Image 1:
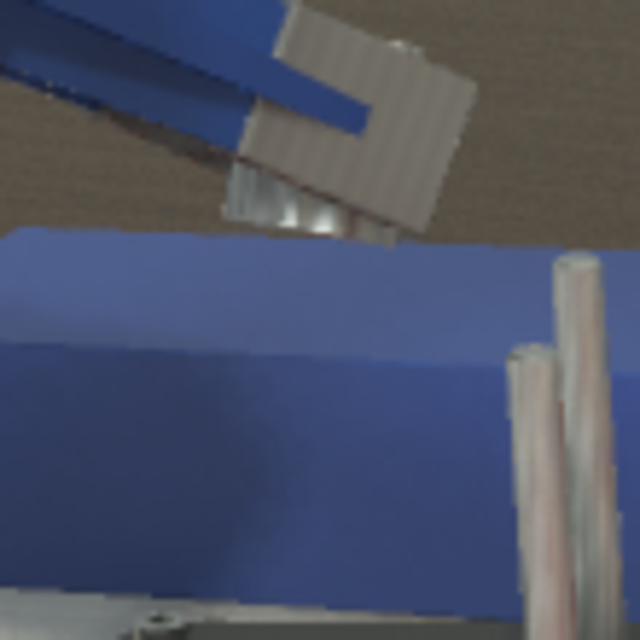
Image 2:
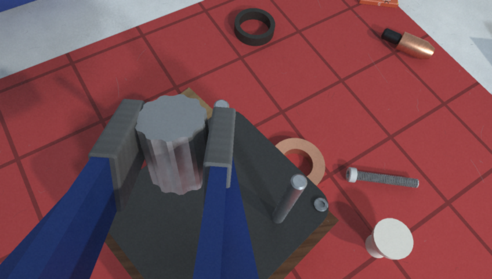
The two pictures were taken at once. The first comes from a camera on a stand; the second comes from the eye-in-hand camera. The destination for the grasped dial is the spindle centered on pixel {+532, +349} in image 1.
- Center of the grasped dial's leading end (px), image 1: (309, 232)
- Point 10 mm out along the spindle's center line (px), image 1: (526, 251)
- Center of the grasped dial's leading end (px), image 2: (181, 169)
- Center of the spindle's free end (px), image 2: (299, 181)
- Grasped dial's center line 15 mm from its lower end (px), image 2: (174, 132)
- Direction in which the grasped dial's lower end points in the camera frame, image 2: [0.01, 0.71, 0.70]
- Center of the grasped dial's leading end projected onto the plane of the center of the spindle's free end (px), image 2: (183, 176)
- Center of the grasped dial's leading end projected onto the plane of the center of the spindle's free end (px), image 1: (313, 288)

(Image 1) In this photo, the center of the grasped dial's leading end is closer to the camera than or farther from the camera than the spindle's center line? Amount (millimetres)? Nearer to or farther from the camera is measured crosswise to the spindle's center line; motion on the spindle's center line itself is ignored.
28.7 mm farther

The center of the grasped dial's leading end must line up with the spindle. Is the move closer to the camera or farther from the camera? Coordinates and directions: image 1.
Closer

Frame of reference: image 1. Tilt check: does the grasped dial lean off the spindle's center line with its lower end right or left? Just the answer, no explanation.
Left

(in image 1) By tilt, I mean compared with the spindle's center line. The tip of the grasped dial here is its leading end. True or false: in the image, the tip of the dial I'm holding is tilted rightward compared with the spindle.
False

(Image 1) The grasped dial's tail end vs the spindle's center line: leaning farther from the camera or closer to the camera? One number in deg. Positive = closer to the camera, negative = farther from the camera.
-15

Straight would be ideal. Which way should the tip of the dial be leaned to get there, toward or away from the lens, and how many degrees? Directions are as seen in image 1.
Away from the lens, 15°

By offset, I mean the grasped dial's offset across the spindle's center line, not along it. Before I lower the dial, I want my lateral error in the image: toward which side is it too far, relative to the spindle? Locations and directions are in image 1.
The left.
